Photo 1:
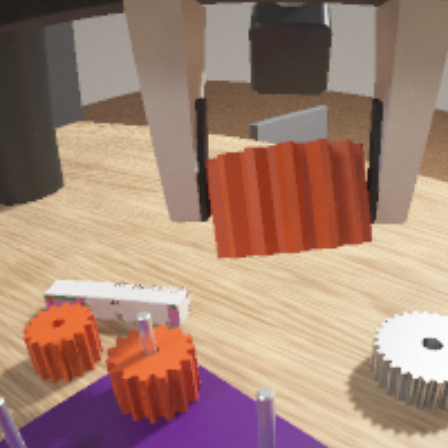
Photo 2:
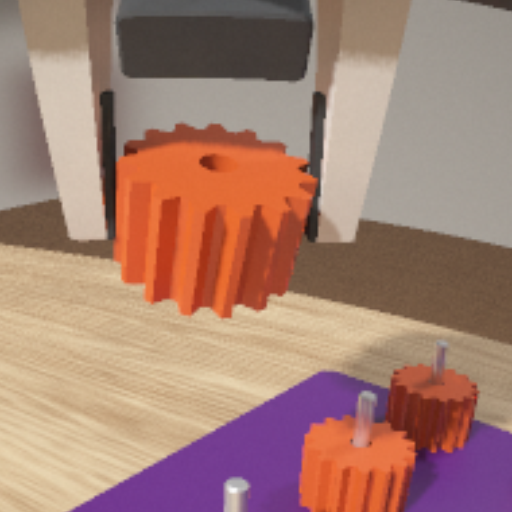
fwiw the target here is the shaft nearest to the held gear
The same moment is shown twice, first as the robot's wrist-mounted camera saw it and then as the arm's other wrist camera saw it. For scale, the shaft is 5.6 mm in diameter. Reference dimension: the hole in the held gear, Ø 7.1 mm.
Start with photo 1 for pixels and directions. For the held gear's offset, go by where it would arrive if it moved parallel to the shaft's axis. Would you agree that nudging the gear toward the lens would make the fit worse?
Yes
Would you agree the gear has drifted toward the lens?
Yes
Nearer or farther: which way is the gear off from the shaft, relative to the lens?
Nearer
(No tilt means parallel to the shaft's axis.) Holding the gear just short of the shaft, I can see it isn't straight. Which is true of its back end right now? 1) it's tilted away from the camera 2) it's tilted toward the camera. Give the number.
1
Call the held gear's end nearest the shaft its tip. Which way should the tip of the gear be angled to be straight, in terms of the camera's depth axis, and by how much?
Away from the camera, 23°
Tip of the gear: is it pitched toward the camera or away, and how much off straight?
Toward, 23°
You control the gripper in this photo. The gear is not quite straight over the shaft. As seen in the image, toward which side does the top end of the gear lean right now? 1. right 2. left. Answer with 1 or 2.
2
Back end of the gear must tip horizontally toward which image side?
Right
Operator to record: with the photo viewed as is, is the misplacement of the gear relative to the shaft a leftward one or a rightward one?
Rightward
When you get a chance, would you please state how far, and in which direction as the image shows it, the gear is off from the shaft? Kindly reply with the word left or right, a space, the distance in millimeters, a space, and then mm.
right 7.7 mm
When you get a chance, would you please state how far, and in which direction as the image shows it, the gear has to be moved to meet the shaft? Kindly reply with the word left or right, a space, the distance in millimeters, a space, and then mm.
left 7.7 mm
